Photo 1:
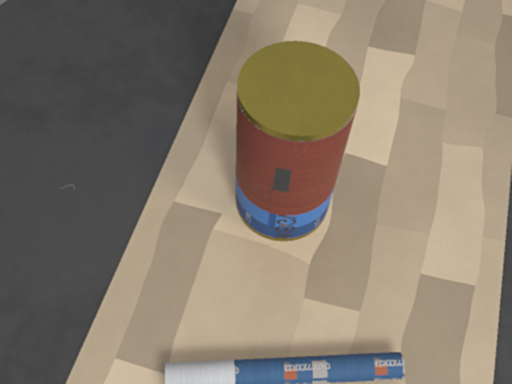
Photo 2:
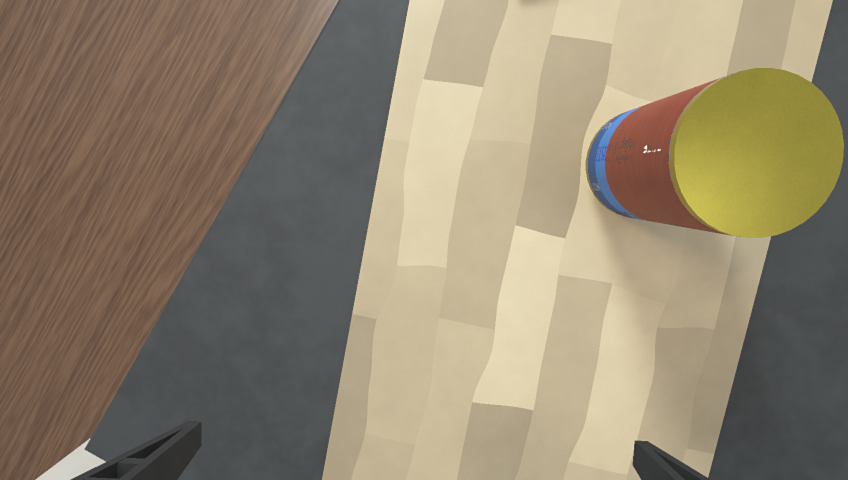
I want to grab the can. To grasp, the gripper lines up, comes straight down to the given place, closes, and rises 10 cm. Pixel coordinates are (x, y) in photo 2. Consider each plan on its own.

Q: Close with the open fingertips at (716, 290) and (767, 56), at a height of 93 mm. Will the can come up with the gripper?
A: Yes

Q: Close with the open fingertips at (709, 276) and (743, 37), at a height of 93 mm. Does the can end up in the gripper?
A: Yes

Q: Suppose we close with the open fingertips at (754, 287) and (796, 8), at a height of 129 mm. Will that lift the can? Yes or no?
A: No
